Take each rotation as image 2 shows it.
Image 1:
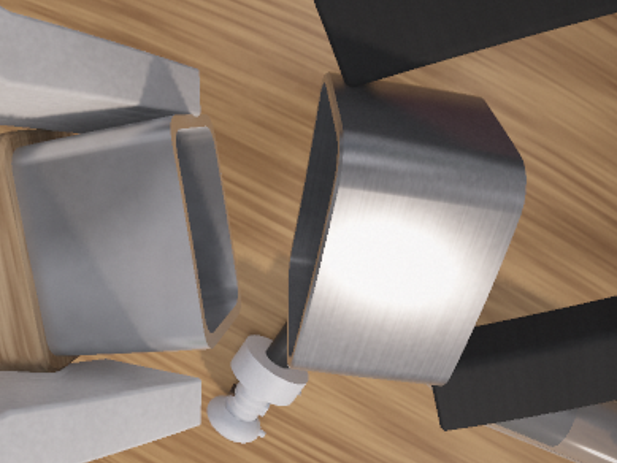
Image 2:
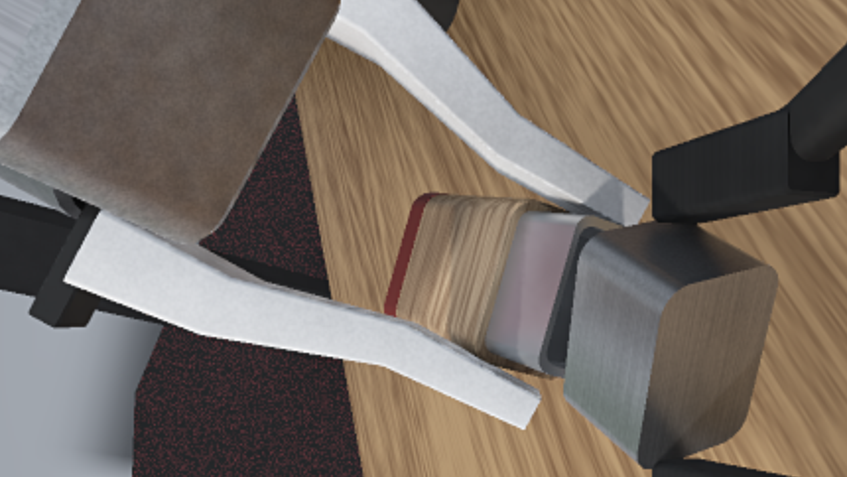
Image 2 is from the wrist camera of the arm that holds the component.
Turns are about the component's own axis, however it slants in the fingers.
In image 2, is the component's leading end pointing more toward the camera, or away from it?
Away
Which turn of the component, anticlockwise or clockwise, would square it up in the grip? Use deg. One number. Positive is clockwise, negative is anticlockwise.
14
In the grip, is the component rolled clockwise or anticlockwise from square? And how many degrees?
14° anticlockwise
